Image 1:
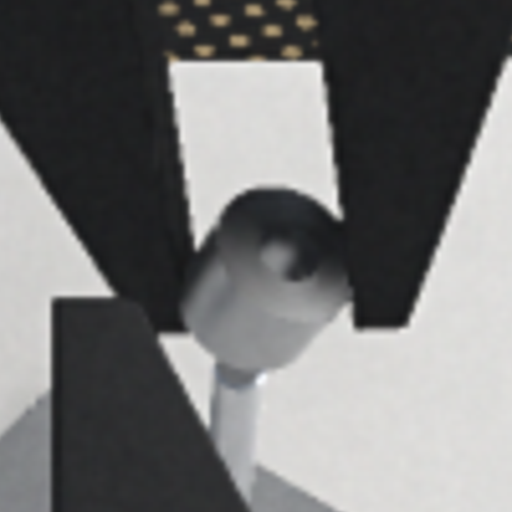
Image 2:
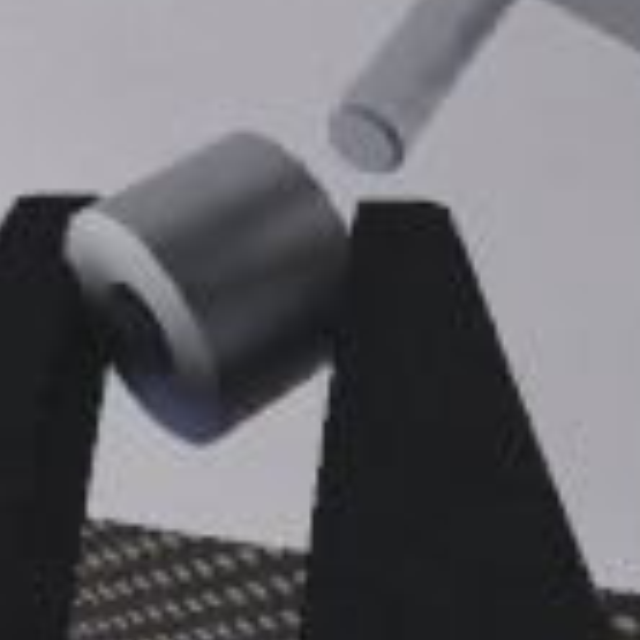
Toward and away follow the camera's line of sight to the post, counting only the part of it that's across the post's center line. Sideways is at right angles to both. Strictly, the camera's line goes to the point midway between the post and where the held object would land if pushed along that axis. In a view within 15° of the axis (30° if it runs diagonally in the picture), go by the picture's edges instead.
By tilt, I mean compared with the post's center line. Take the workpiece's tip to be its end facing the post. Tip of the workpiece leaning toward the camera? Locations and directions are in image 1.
No
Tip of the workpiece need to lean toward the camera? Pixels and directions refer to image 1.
Yes
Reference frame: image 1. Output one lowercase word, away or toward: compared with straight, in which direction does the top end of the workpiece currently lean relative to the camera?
toward
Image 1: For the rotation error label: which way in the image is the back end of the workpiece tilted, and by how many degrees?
Right, 18°
